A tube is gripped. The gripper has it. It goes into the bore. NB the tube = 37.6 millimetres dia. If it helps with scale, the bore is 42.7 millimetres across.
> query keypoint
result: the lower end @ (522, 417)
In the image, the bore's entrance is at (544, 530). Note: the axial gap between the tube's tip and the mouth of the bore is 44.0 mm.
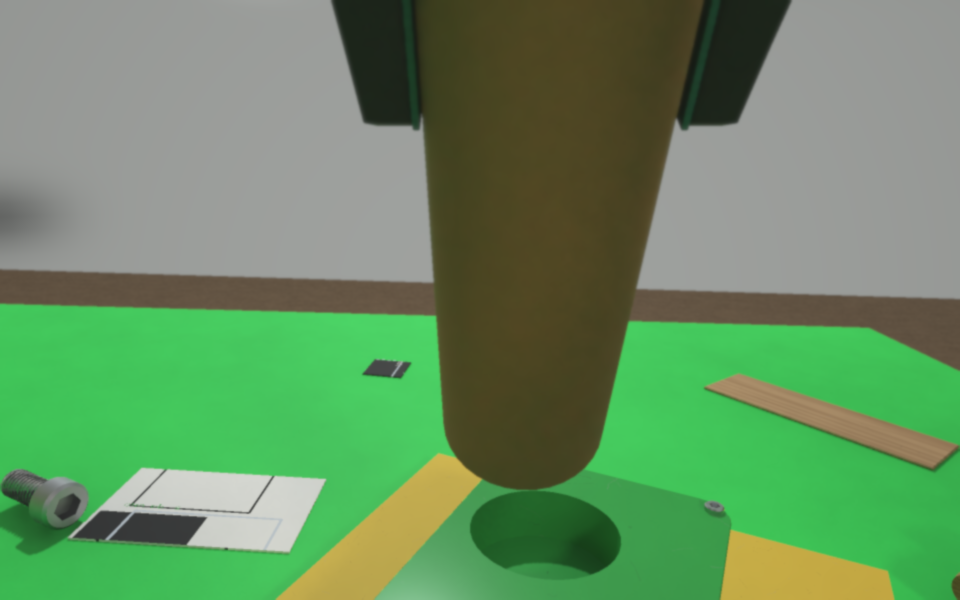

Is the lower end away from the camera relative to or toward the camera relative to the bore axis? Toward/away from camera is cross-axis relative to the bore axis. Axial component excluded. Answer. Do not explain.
toward
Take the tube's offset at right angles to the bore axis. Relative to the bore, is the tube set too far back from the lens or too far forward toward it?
Too far forward toward the lens, 22 mm.
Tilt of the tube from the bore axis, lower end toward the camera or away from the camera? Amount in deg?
31° away
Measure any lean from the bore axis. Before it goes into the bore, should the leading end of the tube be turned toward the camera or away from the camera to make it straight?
toward
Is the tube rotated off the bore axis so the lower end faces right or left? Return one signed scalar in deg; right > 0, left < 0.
-1
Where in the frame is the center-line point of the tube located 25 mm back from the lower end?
(528, 349)
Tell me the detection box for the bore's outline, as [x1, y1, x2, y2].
[469, 490, 620, 579]
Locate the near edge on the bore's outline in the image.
(542, 579)
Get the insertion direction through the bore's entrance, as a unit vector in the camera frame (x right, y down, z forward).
[-0.05, 0.97, 0.25]
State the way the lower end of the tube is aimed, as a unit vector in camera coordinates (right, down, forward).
[0.00, 0.70, 0.71]
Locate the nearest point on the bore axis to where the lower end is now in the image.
(556, 385)
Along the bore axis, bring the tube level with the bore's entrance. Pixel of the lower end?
(511, 578)
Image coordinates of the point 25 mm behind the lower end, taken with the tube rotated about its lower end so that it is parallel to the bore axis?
(529, 316)
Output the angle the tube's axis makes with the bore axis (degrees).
31
